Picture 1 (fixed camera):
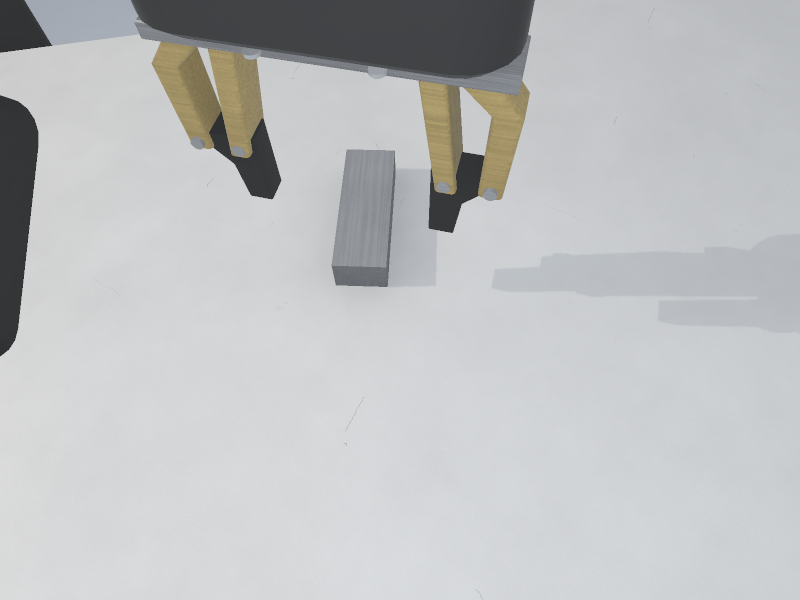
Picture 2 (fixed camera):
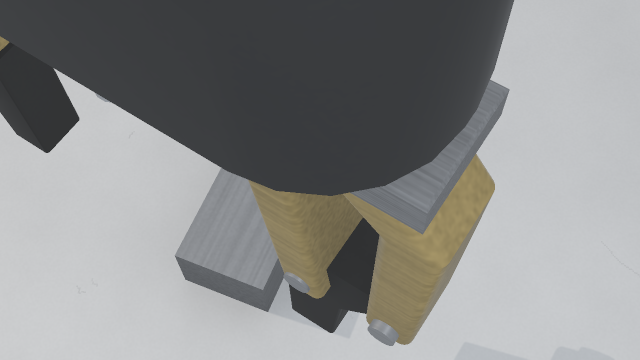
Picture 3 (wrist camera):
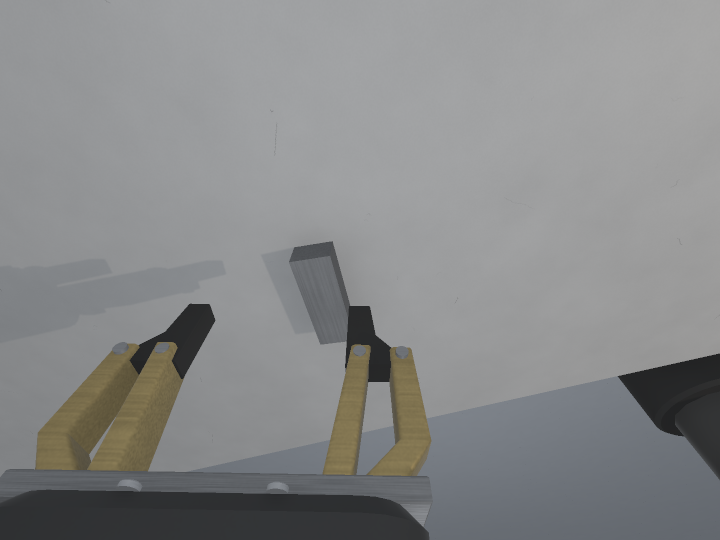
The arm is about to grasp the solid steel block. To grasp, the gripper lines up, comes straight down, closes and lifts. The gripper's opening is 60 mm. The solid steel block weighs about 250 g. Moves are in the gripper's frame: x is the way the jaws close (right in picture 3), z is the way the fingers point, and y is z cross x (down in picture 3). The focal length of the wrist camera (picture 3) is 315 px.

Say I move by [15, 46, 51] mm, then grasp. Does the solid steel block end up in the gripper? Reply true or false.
false

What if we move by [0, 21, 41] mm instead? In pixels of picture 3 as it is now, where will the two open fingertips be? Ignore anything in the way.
[250, 291] and [352, 293]

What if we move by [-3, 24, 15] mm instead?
[230, 327] and [344, 328]

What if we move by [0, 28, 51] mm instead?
[256, 289] and [353, 291]

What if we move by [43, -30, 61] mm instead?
[321, 195] and [432, 196]
